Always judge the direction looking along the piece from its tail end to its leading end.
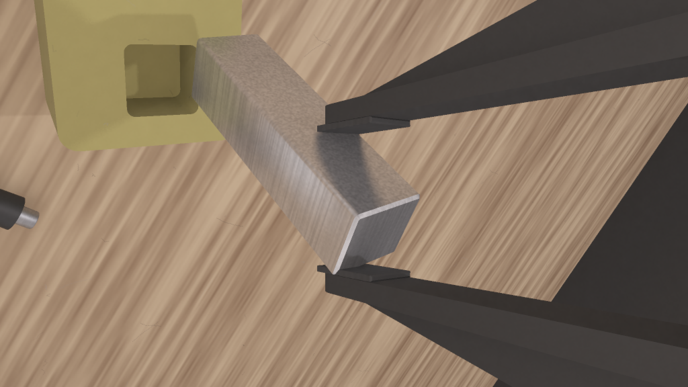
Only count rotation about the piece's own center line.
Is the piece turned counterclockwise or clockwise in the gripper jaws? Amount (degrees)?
18° counterclockwise
